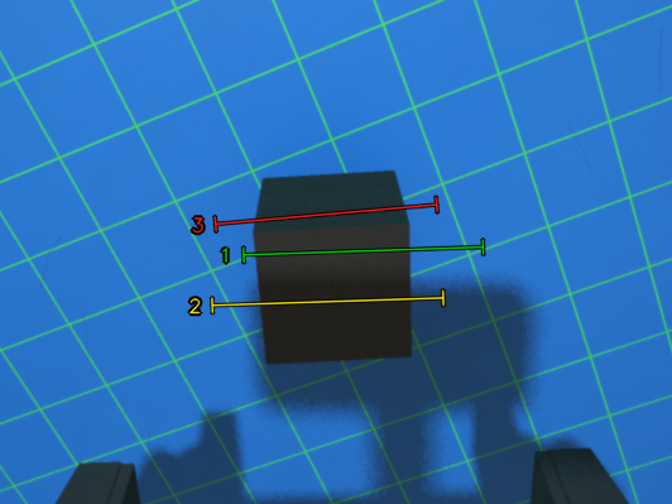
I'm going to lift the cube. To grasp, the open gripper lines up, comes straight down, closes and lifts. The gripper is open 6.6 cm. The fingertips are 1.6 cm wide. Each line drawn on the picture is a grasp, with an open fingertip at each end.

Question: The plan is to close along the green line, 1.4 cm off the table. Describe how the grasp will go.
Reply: It's held firmly, and lifts cleanly.
